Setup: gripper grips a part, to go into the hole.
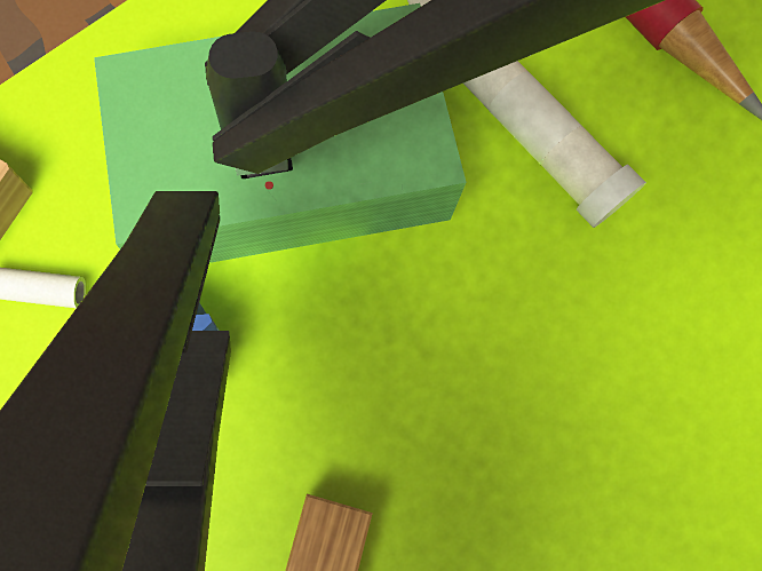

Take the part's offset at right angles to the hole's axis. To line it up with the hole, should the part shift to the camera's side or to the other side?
the other side

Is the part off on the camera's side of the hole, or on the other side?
the camera's side

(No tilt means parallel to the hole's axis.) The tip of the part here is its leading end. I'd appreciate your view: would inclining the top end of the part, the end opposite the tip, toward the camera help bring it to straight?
No

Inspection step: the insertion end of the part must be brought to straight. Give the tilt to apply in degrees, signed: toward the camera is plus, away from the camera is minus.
4.6°

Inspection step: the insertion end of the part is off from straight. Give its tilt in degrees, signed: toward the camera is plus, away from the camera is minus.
-4.6°

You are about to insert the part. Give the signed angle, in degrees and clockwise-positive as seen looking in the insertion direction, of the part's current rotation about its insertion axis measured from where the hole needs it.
+3.5°

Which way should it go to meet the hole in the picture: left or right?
Right

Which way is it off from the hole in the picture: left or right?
Left
